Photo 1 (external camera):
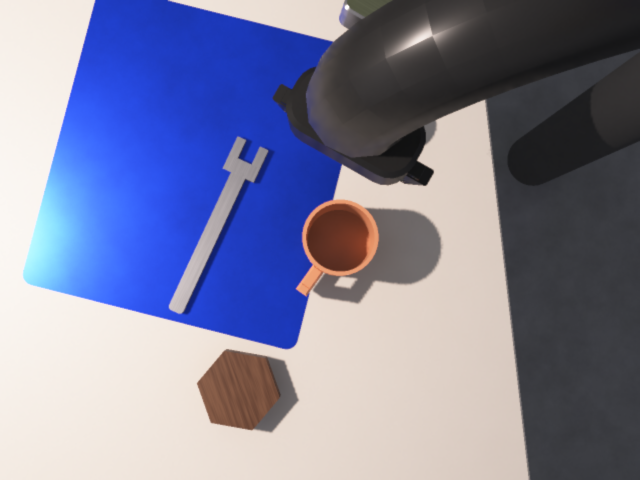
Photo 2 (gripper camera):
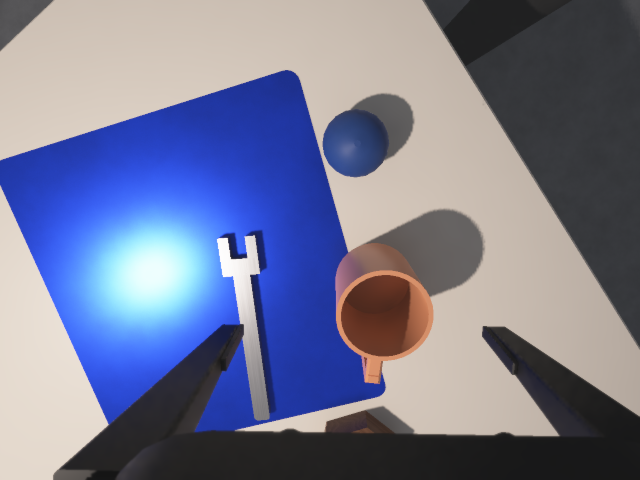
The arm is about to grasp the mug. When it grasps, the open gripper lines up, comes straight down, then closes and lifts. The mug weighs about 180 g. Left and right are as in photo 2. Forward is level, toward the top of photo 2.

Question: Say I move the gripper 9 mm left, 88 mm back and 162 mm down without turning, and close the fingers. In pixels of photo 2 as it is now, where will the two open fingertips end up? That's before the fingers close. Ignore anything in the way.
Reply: (281, 342) and (388, 343)

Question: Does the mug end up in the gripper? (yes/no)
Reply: no

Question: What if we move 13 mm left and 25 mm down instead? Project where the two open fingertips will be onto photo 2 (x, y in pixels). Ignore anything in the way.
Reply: (226, 302) and (429, 304)

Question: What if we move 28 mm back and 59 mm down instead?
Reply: (271, 328) and (435, 329)

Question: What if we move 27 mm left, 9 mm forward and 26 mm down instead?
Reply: (192, 280) and (395, 281)

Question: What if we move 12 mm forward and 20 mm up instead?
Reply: (228, 321) and (509, 323)

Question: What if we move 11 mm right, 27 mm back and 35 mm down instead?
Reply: (287, 350) and (474, 352)

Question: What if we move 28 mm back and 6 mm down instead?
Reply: (249, 387) and (468, 390)

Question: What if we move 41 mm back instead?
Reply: (248, 426) and (472, 430)
